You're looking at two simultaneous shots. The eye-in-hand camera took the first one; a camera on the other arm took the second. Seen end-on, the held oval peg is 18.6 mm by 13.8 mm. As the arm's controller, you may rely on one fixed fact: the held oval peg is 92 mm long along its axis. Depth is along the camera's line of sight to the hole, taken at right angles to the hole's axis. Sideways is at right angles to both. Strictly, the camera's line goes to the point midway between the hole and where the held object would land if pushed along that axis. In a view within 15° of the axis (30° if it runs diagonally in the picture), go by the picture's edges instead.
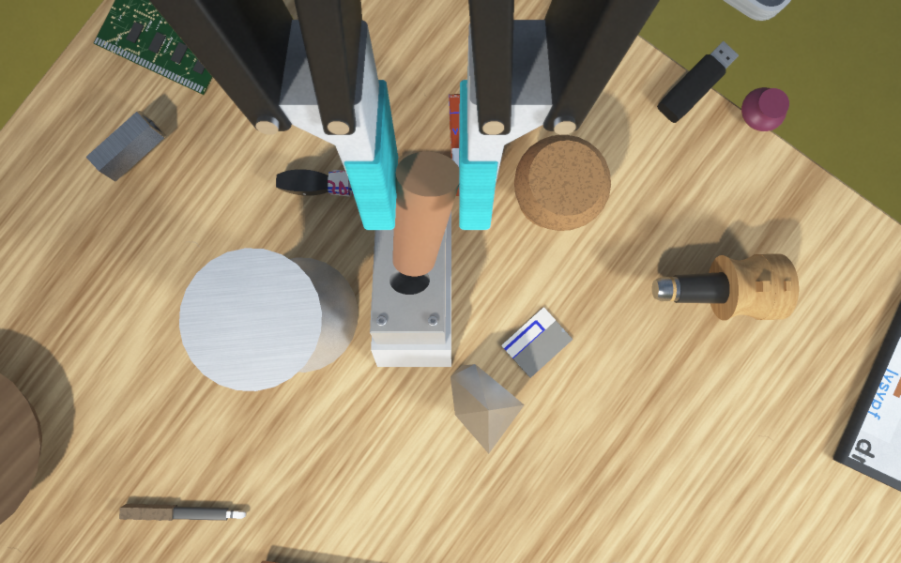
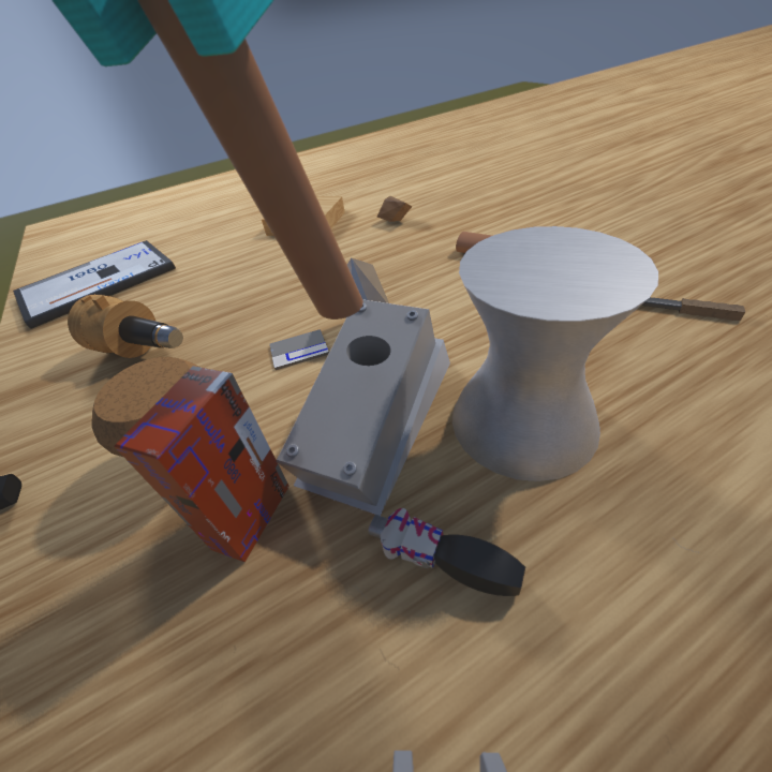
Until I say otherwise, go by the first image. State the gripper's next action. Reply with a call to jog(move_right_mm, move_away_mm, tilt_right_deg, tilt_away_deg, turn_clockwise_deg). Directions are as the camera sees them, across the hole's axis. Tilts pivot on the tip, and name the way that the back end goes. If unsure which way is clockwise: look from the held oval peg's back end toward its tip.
jog(-3.8, 1.2, -5, 6, 0)
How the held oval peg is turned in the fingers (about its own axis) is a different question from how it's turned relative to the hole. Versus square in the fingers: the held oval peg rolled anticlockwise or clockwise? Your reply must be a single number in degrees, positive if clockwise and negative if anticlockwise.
0
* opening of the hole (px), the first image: (409, 280)
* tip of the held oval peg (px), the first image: (413, 261)
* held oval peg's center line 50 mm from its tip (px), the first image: (420, 223)
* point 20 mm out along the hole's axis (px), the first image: (406, 266)
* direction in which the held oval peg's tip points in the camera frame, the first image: [-0.12, 0.24, 0.96]
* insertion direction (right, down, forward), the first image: [0.00, 0.33, 0.94]
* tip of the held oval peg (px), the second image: (339, 305)
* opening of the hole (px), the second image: (368, 350)
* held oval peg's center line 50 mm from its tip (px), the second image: (270, 169)
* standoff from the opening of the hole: 27.2 mm
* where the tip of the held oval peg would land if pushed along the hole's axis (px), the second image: (360, 348)
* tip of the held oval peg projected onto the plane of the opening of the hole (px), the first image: (417, 280)
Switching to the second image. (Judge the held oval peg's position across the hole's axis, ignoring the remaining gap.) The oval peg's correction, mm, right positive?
2.7 mm
